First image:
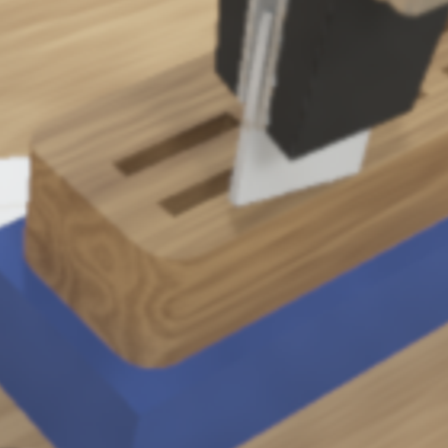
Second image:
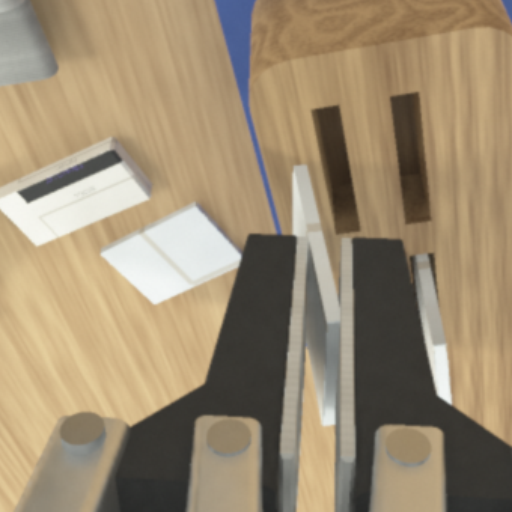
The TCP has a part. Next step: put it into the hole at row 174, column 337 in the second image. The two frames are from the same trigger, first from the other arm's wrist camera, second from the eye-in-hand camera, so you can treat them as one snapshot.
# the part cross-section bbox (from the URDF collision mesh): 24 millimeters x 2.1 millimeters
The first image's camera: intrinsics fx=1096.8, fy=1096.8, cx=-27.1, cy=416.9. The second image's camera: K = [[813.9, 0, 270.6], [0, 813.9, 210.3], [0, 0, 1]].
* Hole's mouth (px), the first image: (225, 181)
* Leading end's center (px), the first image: (294, 186)
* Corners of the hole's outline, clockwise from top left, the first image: (155, 202), (274, 147), (292, 160), (173, 217)
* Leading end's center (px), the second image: (299, 220)
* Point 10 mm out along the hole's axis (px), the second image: (341, 215)
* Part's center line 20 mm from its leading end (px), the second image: (318, 311)
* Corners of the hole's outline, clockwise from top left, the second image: (310, 109), (339, 104), (361, 231), (335, 235)
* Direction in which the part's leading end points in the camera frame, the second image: [-0.12, -0.67, 0.73]
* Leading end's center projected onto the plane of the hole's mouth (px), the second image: (299, 217)
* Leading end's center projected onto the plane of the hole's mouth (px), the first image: (293, 189)

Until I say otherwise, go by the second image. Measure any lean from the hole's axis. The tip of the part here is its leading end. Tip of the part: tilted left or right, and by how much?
Left by 6°

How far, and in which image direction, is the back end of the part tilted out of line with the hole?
6° to the right

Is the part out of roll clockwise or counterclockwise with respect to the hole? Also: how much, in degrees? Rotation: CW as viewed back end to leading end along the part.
10 degrees clockwise

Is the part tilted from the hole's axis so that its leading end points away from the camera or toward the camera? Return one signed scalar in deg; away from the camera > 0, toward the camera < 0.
-2

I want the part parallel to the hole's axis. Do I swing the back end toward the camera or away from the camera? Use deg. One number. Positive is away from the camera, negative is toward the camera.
-2

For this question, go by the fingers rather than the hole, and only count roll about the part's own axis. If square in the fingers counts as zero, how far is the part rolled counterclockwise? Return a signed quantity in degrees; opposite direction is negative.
0

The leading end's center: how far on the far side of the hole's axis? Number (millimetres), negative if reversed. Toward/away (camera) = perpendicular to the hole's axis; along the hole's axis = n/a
8.8

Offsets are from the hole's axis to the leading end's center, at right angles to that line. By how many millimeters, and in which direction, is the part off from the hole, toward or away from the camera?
8.8 mm away from the camera
